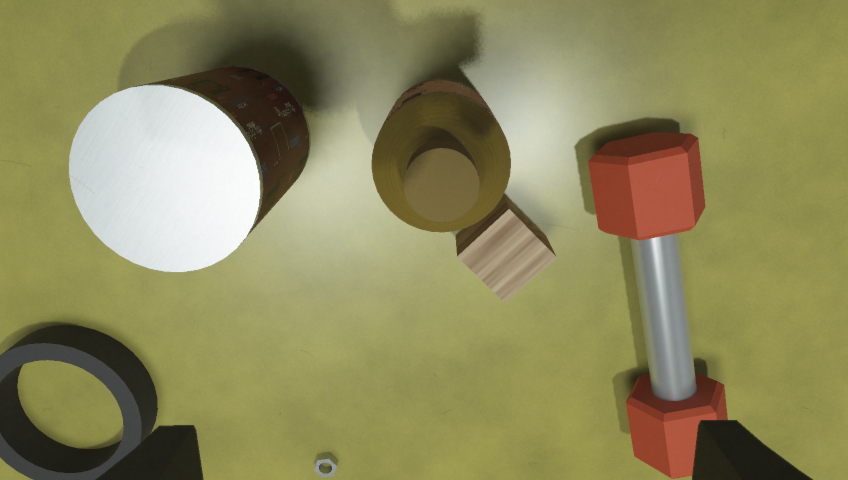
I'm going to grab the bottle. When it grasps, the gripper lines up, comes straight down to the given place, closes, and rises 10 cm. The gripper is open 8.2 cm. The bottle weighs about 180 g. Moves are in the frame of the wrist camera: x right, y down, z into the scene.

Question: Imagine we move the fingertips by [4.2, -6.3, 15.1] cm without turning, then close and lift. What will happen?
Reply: A finger hits the bottle on the way in.

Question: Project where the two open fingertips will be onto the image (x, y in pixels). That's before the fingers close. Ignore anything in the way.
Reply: [435, 172] and [646, 168]

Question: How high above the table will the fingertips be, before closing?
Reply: 10.4 cm

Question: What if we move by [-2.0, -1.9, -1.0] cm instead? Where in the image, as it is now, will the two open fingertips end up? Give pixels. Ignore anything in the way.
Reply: [52, 358] and [590, 351]

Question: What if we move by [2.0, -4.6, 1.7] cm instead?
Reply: [335, 191] and [767, 183]

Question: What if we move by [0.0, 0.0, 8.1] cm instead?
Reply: [293, 368] and [580, 365]

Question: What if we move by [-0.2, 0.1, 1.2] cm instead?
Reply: [211, 447] and [655, 443]

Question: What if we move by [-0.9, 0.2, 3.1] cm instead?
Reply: [207, 423] and [592, 419]
